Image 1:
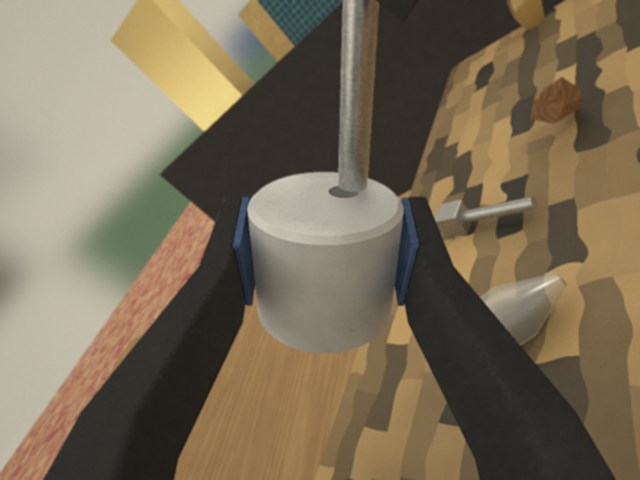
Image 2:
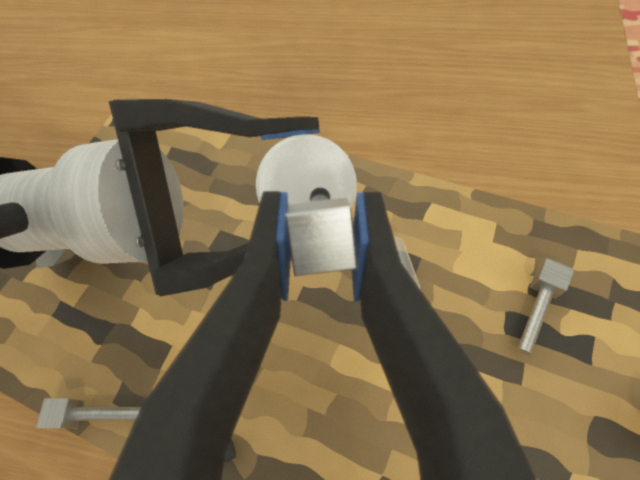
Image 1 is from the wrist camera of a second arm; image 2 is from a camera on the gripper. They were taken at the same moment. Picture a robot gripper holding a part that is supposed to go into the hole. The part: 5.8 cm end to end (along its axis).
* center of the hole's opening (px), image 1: [343, 191]
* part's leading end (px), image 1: [352, 185]
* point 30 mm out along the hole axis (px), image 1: [348, 66]
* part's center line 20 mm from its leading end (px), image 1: [356, 104]
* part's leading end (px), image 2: [320, 204]
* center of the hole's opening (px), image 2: [320, 197]
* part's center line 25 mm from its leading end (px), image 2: [320, 216]
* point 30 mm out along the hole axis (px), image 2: [320, 211]
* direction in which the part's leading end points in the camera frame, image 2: [-0.01, -0.24, 0.97]
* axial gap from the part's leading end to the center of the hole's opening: 2 mm
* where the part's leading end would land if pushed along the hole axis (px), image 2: [320, 203]
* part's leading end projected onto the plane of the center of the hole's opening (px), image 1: [352, 192]

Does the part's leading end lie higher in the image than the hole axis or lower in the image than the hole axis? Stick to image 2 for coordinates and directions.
lower

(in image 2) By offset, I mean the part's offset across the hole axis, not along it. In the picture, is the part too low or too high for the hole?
It's too low in the picture.

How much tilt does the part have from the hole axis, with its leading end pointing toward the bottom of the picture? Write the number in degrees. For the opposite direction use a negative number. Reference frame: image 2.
0

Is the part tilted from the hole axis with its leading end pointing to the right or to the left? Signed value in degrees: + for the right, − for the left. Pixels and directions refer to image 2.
0
